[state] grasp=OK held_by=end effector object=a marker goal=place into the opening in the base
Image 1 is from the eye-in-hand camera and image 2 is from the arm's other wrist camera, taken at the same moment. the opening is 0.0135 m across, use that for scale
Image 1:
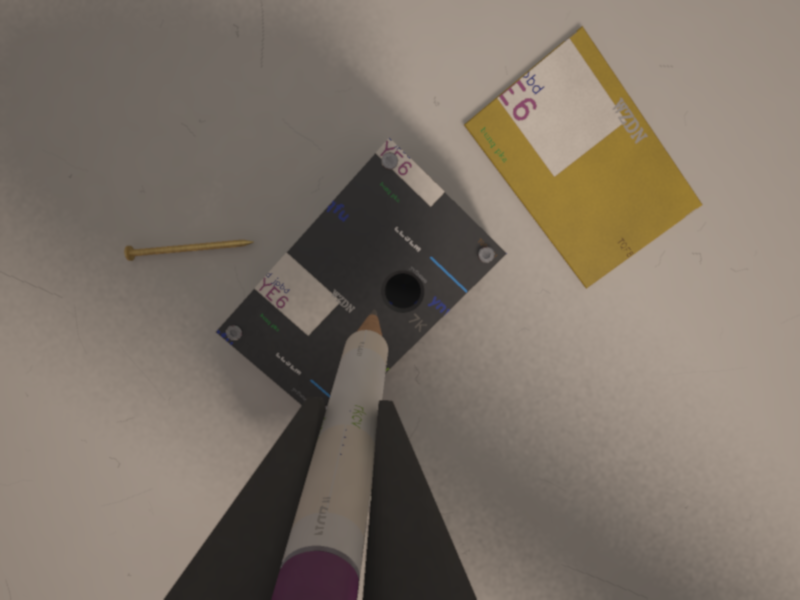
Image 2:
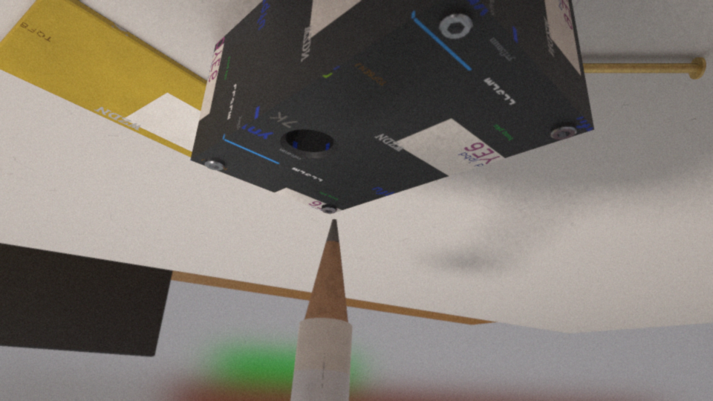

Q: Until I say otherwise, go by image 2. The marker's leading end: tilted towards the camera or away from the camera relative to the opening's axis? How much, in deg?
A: away, 8°
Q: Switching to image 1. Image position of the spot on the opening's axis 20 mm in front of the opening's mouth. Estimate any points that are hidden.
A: [400, 305]
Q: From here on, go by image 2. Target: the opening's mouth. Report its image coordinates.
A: [309, 144]
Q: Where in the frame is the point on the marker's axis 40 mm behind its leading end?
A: [321, 386]
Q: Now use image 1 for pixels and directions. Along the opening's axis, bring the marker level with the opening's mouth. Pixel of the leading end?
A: [379, 295]
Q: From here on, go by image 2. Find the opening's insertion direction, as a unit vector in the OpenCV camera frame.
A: [0.05, -0.92, 0.38]
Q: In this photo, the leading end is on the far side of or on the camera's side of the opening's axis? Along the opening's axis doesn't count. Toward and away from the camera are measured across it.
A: camera's side
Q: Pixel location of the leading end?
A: [334, 219]
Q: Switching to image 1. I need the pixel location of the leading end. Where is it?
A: [374, 311]
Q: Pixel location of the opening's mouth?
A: [402, 291]
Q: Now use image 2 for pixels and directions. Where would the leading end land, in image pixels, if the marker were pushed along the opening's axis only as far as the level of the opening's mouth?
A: [340, 144]
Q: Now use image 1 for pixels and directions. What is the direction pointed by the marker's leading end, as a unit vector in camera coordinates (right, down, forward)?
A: [0.04, -0.38, 0.93]
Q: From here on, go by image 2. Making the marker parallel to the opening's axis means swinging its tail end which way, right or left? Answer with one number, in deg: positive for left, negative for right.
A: -1
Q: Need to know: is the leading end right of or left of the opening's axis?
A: right
